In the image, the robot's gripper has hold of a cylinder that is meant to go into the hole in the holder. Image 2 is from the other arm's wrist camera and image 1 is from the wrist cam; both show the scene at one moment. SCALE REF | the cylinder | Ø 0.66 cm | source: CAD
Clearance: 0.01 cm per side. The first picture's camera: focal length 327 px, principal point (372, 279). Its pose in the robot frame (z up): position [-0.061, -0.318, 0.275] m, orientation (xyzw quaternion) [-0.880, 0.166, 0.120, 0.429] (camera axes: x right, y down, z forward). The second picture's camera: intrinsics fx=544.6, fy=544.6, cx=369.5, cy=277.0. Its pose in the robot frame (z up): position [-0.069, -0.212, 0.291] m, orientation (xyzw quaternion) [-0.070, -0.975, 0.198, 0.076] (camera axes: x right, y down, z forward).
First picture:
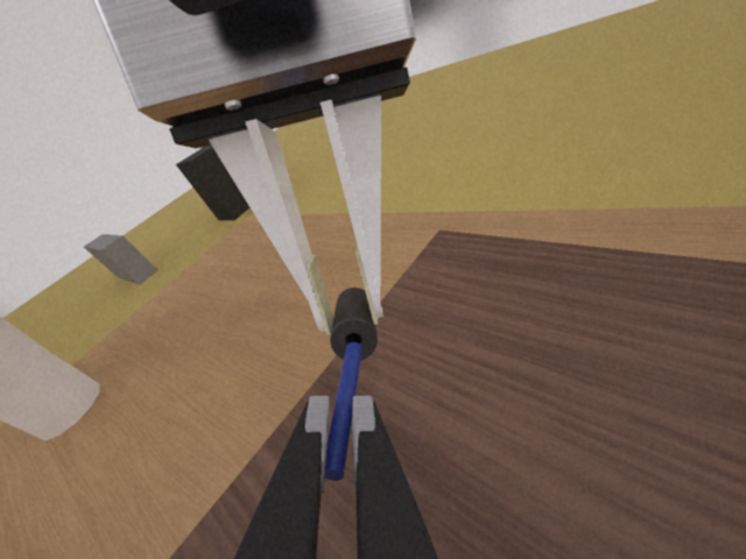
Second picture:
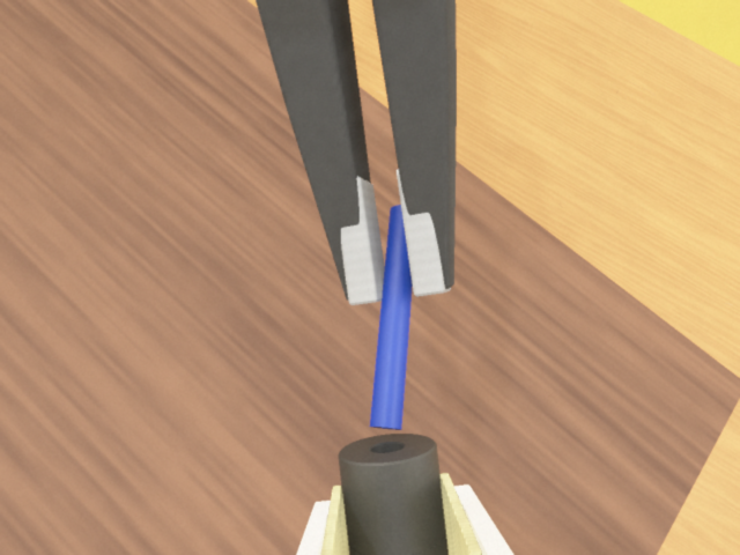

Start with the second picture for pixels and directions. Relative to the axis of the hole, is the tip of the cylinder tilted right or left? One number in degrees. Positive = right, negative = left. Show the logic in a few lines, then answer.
Tip at (385, 428)
30 mm back along its center line: (397, 289)
If it were straight, that would be at (369, 283)
The difference has a component of 28.2 px right
At about 4.65 px/mm, that's 28.2 / 4.65 = 6.1 mm
Its back end leans asin(6.1 / 30) = 12° that way, so its tip points left
Answer: -12
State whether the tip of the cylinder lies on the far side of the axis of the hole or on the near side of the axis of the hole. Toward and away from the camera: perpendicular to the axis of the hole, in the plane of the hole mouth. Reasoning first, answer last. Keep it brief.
The second picture: tip at (385, 428), hole at (387, 447)
The first picture: tip at (354, 348), hole at (353, 340)
Let g be the gap along the axis, d the offset away from the second picture's camera, and s the offset to the right in the second picture
s ≈ 0.1 mm
In the second picture it looks 3.7 mm out along the axis: 0.96 g + 0.28 d = 3.7
In the first picture it looks 2.9 mm out along the axis: 0.45 g + 0.86 d + 0.24 s = 2.9
Solving: g = 3.4 mm, d = 1.6 mm
Answer: far side
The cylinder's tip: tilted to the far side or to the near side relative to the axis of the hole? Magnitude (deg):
near side, 18°
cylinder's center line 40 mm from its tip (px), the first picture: (337, 443)
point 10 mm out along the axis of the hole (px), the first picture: (353, 352)
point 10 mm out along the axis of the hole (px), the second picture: (381, 398)
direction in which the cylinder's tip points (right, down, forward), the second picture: [-0.10, 0.94, -0.31]
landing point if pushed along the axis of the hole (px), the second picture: (387, 444)
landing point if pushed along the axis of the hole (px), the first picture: (354, 344)
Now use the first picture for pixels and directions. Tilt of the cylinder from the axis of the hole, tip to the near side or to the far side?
near side
